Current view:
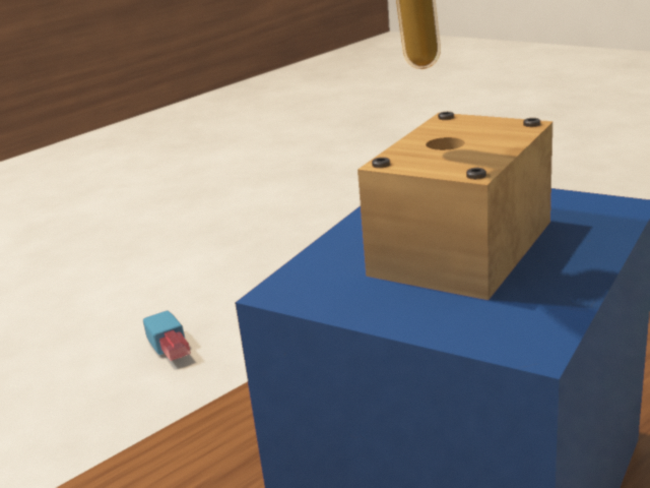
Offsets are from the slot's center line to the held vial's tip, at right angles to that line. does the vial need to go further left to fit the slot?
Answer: no
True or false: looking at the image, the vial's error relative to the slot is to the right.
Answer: False
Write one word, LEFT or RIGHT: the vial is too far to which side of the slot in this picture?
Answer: LEFT
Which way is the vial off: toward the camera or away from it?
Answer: Toward the camera, 7.0 mm.
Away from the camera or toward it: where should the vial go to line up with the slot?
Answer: Away from it
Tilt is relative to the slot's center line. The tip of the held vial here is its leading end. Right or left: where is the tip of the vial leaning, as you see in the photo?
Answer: right
